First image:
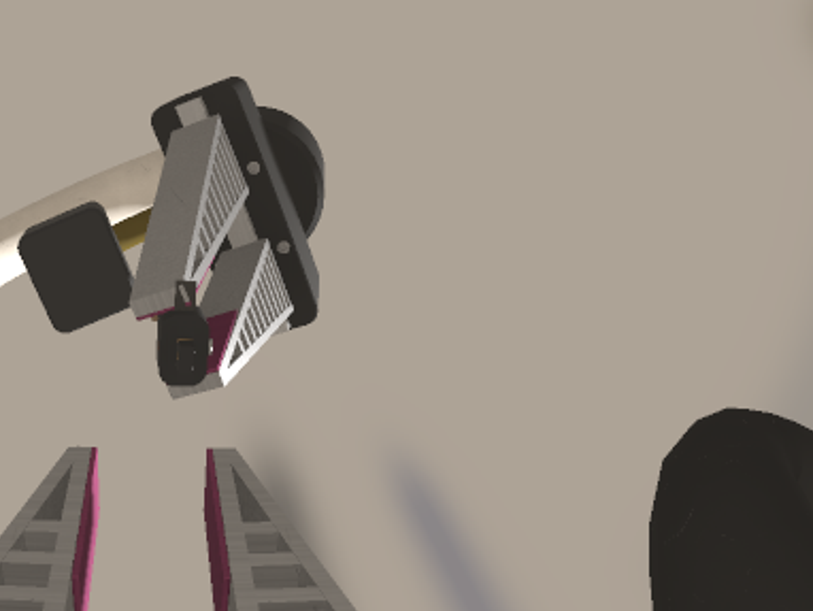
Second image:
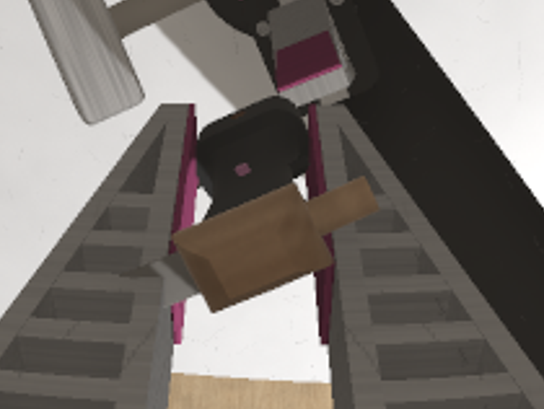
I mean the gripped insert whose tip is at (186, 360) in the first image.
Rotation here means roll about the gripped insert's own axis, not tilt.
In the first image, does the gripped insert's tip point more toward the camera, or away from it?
Toward

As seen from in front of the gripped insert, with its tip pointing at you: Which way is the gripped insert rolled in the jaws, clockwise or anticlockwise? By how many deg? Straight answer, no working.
Clockwise, 25°

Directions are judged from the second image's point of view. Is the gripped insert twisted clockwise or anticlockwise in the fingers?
Anticlockwise

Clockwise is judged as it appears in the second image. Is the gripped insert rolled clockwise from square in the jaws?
No
